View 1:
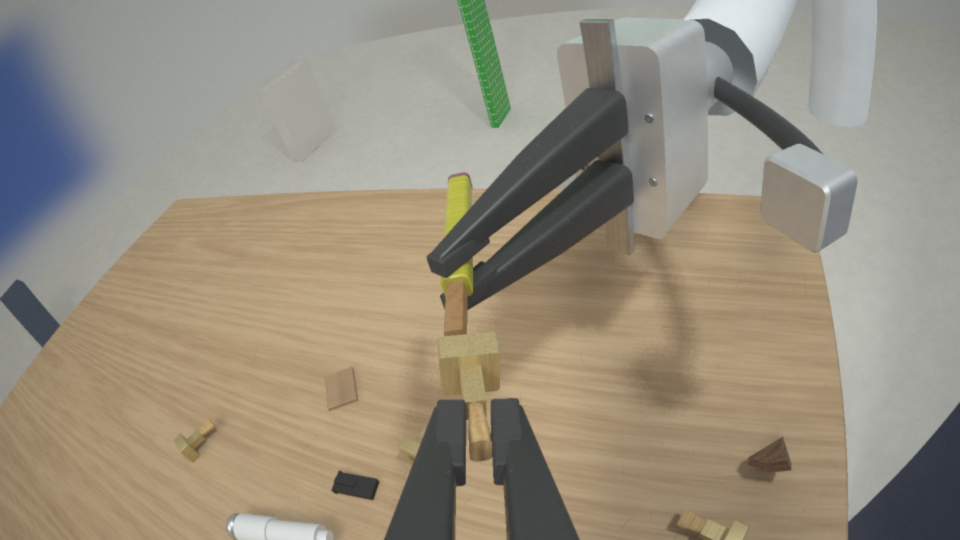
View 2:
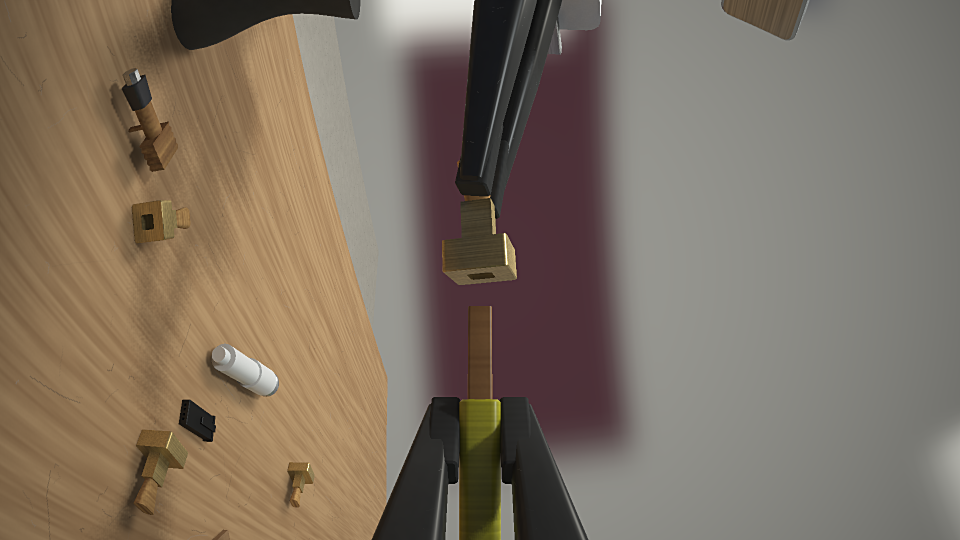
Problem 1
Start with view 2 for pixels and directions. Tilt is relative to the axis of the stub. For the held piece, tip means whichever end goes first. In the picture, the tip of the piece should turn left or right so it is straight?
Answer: left

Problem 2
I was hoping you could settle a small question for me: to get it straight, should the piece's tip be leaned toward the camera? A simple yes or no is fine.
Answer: Yes

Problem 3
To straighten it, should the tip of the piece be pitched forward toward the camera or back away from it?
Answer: The tip should be pitched forward toward the camera.

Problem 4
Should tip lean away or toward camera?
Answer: toward

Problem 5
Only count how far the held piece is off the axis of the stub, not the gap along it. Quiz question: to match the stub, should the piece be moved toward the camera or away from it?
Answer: Away from it

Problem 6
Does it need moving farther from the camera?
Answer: Yes.
